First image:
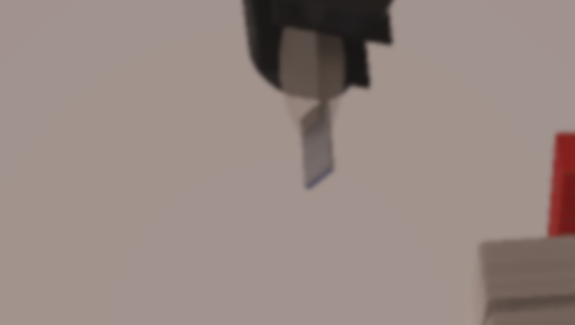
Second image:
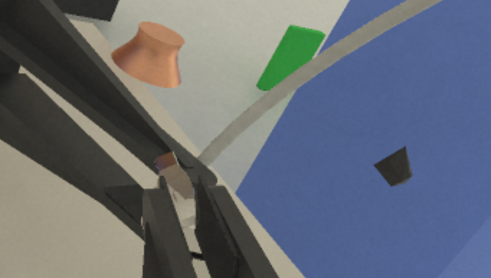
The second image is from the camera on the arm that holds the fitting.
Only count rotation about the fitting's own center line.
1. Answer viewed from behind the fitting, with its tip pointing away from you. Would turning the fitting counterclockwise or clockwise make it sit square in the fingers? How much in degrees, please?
22° clockwise
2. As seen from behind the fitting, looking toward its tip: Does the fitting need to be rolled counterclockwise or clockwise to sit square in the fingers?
Clockwise
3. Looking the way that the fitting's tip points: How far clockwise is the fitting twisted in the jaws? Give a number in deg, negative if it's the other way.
-22
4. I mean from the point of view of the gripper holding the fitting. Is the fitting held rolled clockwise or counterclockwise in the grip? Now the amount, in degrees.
22° counterclockwise
